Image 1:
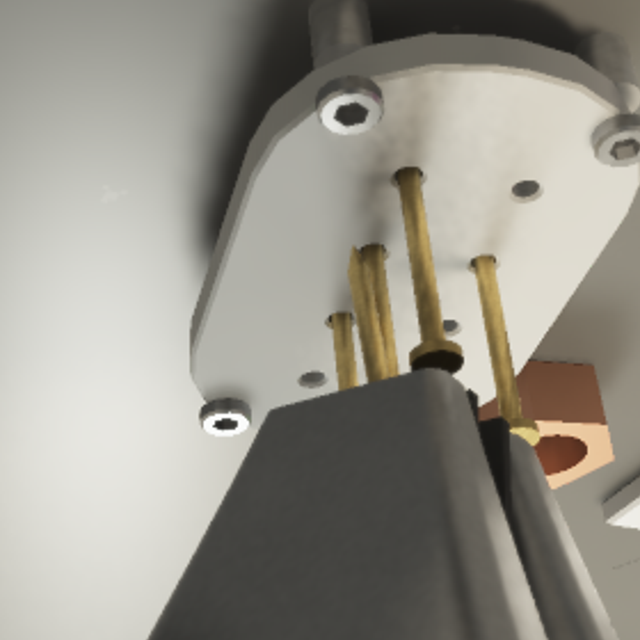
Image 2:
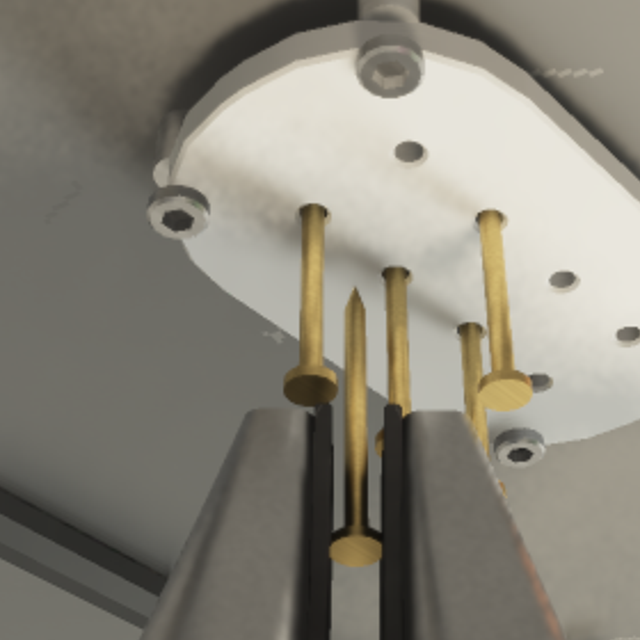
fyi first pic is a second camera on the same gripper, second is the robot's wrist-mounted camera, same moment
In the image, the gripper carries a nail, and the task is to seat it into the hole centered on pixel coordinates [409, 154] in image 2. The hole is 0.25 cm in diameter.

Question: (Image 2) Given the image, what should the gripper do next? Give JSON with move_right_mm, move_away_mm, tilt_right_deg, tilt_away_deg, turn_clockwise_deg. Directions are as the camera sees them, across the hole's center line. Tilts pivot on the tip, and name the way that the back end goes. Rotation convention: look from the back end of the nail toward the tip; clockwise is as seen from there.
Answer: {"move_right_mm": 5.0, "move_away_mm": -15.2, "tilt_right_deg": 0, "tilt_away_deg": 3, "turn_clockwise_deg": 0}
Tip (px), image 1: (353, 246)
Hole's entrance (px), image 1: (526, 191)
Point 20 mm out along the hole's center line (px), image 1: (566, 384)
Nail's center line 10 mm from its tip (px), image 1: (370, 337)
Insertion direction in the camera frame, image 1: [-0.13, -0.83, 0.55]
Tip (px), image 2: (354, 287)
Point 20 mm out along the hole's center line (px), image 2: (417, 342)
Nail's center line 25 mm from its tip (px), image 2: (356, 514)
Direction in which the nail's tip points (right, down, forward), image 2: [-0.02, -0.74, 0.67]
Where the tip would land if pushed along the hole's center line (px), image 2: (354, 276)
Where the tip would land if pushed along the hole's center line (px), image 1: (352, 234)
